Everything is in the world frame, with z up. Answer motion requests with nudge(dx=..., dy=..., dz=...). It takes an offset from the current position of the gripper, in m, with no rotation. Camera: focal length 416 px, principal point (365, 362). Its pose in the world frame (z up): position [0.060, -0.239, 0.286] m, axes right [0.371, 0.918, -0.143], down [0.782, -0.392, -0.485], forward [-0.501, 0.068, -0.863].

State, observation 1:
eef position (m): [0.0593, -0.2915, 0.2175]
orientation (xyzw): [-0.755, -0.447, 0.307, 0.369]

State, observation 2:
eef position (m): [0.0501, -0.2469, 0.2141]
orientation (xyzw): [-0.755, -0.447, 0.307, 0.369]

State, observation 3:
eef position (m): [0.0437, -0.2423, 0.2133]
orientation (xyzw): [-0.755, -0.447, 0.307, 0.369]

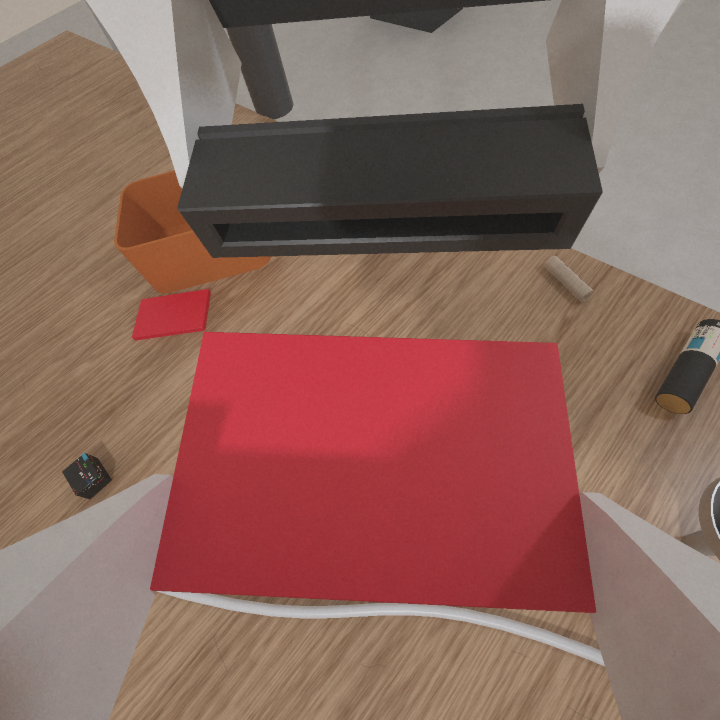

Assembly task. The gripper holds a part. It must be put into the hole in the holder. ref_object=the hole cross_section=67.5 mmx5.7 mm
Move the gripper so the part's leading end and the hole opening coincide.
nudge(dx=-0.0177, dy=0.0093, dz=0.0096)

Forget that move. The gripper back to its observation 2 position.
nudge(dx=0.0064, dy=-0.0046, dz=0.0008)

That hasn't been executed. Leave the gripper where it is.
nudge(dx=0.0000, dy=0.0000, dz=0.0000)

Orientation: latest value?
[-0.755, -0.447, 0.307, 0.369]
